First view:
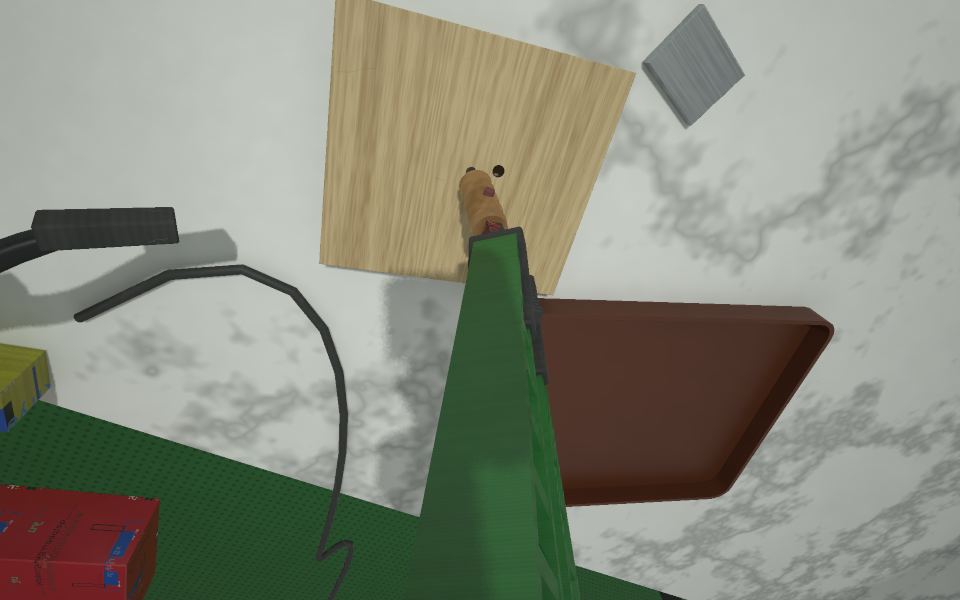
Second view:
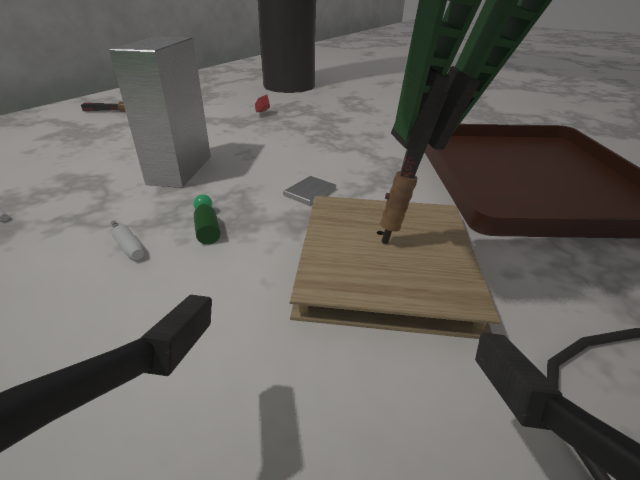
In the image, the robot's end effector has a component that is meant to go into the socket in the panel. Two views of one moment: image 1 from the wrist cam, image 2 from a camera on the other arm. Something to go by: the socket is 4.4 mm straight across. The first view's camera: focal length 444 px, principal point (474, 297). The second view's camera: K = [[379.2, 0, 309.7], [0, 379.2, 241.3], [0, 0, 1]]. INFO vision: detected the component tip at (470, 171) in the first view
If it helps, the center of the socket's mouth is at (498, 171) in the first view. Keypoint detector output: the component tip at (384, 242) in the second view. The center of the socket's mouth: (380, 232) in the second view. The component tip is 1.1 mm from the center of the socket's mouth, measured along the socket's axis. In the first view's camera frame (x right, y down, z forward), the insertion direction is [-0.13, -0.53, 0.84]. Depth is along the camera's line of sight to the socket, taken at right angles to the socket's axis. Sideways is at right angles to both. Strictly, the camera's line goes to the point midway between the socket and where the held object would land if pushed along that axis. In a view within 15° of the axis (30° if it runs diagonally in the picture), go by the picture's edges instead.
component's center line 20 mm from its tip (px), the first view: (480, 198)
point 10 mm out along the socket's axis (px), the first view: (503, 179)
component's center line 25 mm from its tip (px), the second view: (398, 201)
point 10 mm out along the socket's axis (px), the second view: (382, 218)
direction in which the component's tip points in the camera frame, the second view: [-0.17, 0.83, 0.54]
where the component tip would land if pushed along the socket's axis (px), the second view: (384, 243)
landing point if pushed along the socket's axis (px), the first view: (470, 170)
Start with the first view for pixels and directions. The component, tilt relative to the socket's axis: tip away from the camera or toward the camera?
toward
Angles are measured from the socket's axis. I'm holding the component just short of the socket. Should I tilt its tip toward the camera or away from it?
Away from the camera.
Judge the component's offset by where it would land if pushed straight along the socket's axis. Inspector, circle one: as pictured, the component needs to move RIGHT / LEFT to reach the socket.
Right
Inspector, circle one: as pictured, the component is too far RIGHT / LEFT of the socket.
Left
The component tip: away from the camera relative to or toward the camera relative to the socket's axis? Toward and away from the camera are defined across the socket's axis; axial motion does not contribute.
toward
